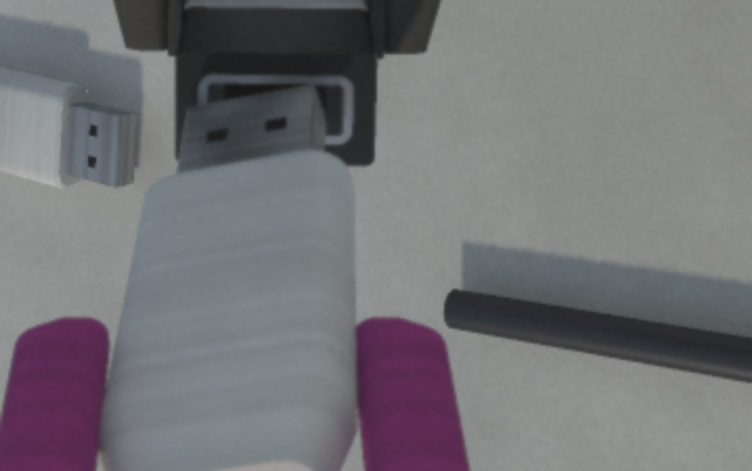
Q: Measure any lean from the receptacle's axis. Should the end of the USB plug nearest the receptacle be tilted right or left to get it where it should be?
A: left
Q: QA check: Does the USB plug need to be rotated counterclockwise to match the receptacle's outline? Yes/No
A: No
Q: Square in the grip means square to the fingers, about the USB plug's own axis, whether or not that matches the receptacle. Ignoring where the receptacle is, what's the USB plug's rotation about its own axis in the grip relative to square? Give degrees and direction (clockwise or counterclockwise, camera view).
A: 15° counterclockwise
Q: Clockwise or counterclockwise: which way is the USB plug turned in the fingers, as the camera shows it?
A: counterclockwise
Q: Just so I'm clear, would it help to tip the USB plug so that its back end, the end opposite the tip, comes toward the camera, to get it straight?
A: Yes
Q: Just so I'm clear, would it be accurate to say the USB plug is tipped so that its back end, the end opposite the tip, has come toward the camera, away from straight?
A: No
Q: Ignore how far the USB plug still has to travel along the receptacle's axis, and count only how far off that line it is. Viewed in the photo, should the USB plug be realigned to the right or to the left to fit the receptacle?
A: Right
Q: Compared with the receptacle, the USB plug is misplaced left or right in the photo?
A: Left
